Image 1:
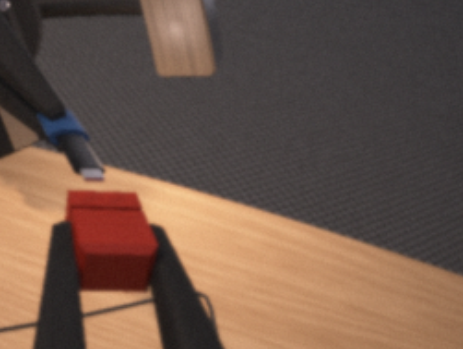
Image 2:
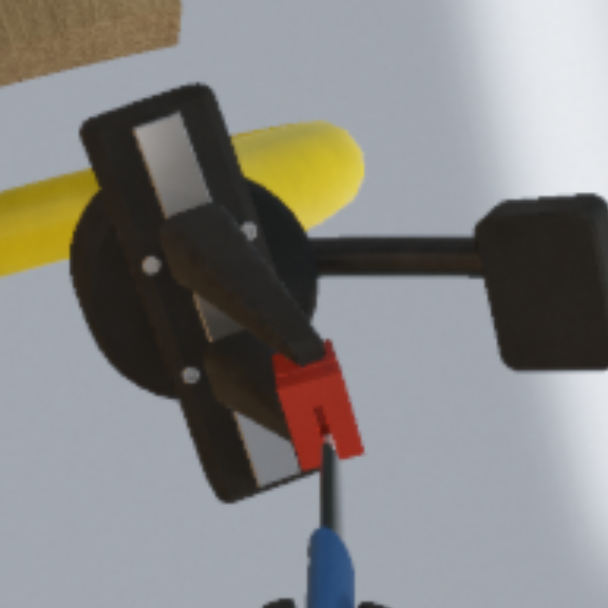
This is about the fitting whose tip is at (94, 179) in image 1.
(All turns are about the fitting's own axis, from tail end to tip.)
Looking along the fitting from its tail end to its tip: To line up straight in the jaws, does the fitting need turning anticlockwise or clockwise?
Clockwise

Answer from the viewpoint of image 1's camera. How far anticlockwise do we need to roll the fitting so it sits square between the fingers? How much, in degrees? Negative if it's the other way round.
22

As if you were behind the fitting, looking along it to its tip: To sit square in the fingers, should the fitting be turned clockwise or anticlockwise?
Clockwise

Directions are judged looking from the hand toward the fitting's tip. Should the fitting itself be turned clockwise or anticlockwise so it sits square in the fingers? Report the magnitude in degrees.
22° clockwise
